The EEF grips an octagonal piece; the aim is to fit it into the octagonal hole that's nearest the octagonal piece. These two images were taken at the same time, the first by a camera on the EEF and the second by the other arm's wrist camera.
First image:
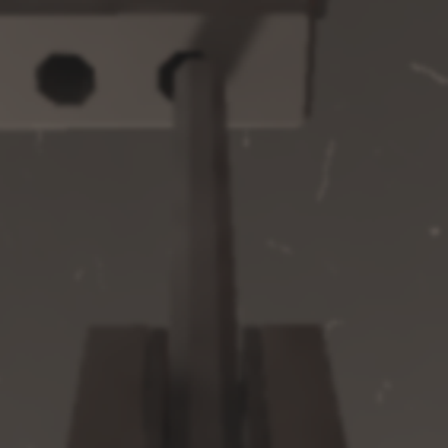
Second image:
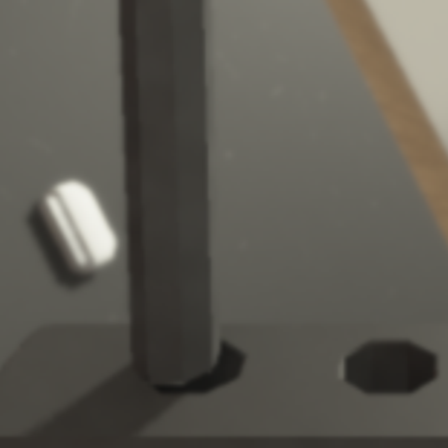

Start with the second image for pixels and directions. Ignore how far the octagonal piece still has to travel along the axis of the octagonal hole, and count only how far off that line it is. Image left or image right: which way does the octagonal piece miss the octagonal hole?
Image left
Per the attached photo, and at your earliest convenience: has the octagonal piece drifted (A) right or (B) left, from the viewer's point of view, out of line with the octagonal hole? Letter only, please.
B
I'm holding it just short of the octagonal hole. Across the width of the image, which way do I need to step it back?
To the right.
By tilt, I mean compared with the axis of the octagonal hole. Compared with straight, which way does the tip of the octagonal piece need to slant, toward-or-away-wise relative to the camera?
Toward the camera
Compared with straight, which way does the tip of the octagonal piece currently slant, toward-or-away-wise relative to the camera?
Away from the camera
